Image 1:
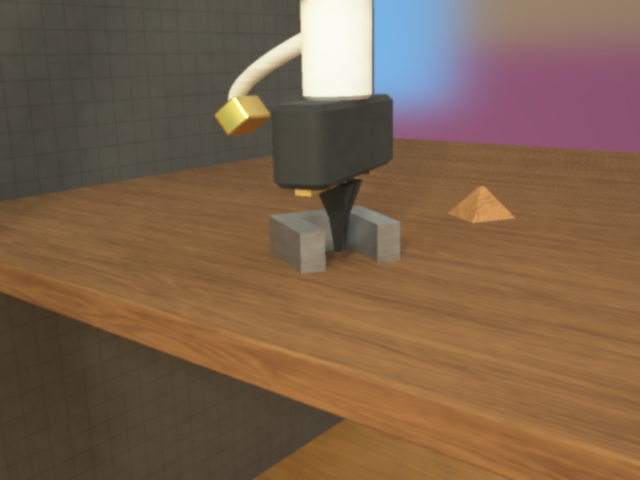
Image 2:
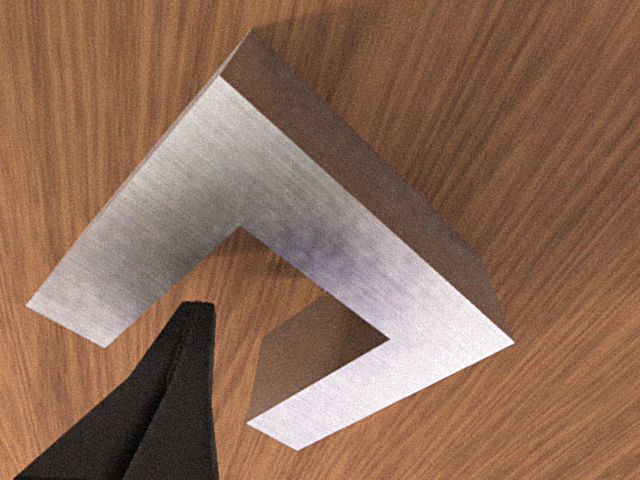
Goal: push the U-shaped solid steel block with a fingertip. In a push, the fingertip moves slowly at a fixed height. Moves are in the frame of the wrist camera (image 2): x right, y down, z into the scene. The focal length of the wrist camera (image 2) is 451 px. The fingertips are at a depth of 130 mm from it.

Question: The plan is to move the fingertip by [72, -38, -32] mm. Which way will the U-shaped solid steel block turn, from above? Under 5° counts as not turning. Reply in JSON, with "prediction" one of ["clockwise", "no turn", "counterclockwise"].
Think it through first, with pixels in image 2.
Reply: The push goes from [199, 307] to [493, 155].
In image 2, it goes mostly right.
The center of mass is at [295, 265]. Projected to the push's height, it's at [296, 255].
The push's line passes through the center of mass.
Pushing right, through the center of mass, slides it with almost no turn.
Answer: {"prediction": "no turn"}

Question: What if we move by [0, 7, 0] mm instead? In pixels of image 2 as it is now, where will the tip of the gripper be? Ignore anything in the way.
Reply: [200, 331]

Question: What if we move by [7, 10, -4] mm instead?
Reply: [220, 344]
